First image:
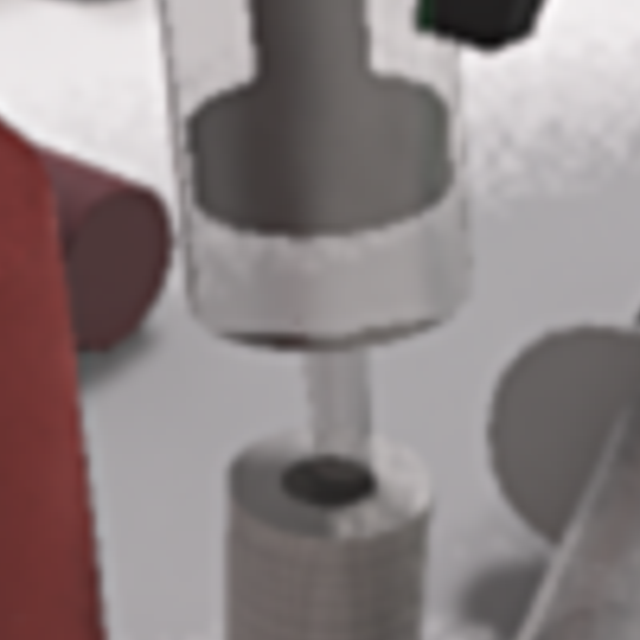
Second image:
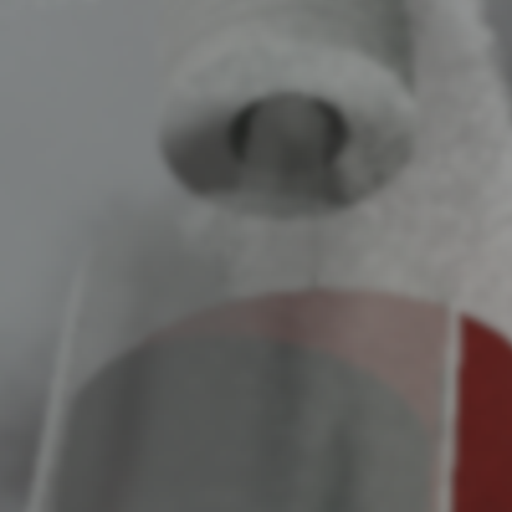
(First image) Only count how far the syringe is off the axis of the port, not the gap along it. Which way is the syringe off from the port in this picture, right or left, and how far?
Right, 1.2 mm

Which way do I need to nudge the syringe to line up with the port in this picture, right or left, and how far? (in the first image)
Left, 1.2 mm

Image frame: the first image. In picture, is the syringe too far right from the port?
Yes

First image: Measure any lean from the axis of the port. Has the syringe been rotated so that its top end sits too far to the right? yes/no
no

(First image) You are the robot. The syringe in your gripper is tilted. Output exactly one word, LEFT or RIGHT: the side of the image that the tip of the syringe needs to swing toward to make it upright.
LEFT

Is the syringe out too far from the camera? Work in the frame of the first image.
Yes

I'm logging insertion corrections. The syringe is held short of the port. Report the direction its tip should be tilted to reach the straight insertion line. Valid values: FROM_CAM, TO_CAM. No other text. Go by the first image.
FROM_CAM

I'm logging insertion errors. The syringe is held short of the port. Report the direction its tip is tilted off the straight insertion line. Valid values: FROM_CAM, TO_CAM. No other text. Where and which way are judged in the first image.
TO_CAM

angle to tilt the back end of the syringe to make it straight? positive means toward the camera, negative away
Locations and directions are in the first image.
+4°
